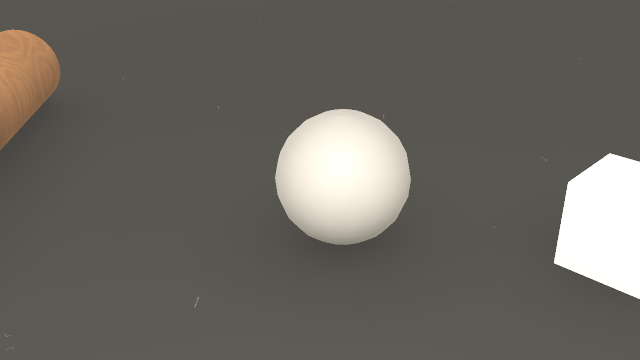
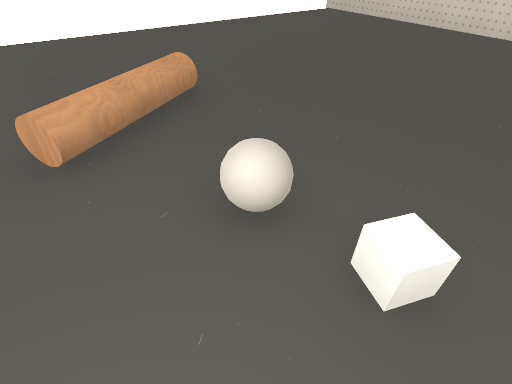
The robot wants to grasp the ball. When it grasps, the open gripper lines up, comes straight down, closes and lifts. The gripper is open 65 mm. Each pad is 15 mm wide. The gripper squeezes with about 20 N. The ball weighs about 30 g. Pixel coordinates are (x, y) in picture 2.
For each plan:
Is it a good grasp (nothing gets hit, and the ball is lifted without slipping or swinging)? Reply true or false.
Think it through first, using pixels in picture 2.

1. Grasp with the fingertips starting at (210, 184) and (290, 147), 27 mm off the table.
Way in: clear.
The fingers overlap it by 19 mm from their tips.
Width at the pads: 43 mm
Once gripped, the pads press on it about 10° from head-on.
Weight: about 30 g
Center of mass: (256, 175), 5 mm horizontally from the middle of where it's gripped
The pads can hold that.
Answer: true
